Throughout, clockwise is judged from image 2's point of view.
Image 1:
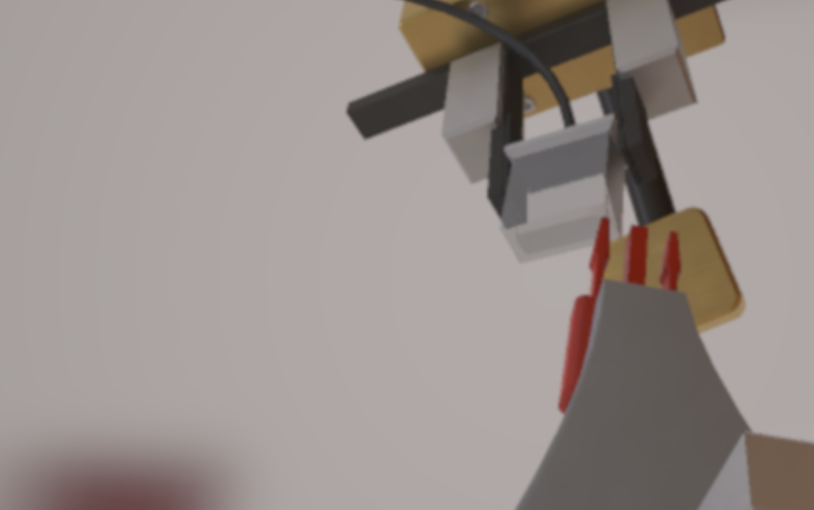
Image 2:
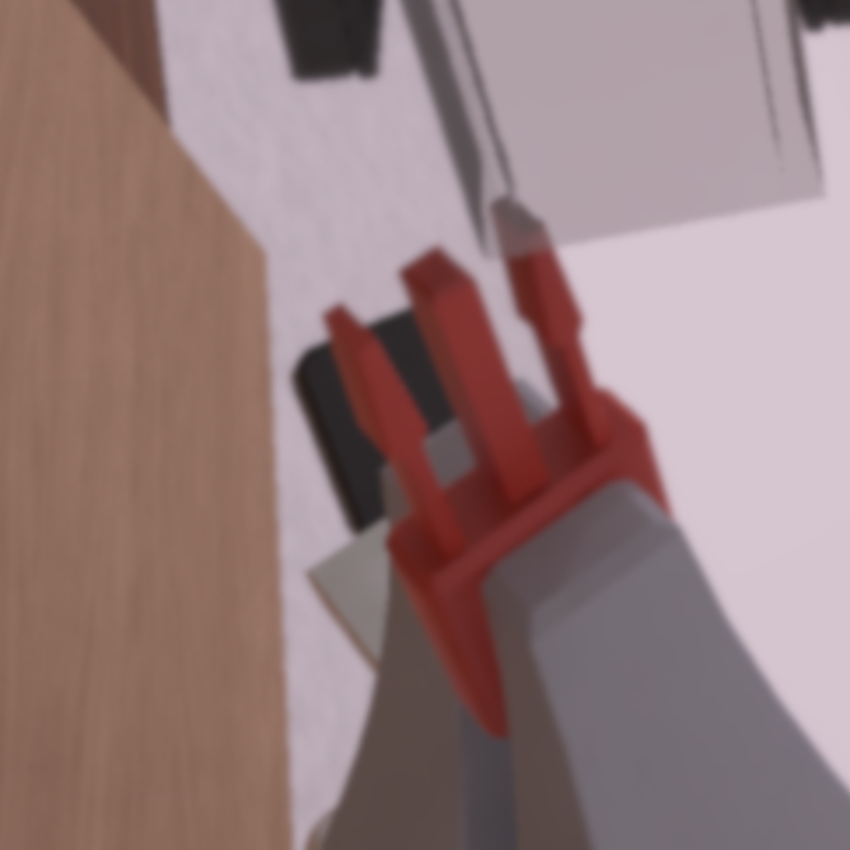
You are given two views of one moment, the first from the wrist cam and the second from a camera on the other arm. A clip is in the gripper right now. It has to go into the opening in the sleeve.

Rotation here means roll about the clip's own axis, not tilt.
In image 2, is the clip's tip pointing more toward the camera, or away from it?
toward
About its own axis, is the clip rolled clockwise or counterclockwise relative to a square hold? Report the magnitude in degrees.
0°
